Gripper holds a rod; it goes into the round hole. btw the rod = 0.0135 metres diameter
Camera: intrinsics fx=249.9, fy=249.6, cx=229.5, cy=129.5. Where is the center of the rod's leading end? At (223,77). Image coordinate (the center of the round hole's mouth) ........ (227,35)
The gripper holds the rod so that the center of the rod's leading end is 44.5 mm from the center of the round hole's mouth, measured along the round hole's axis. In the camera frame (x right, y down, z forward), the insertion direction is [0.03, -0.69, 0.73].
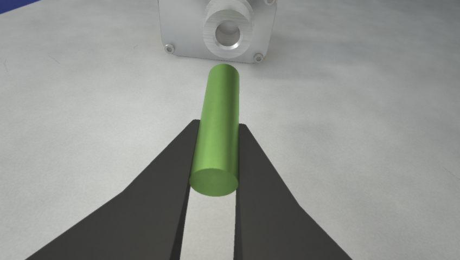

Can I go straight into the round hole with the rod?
Yes. It's lined up and straight, so guide it straight in.
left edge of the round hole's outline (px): (215,34)
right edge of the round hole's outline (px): (240,36)
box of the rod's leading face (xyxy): [208, 63, 239, 90]
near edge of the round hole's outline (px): (228,22)
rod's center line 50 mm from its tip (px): (214,171)
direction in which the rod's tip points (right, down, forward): [0.03, -0.69, 0.72]
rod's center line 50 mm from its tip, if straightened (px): (215,170)
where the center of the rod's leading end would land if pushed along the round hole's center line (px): (227,35)
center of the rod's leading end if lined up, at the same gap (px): (223,77)
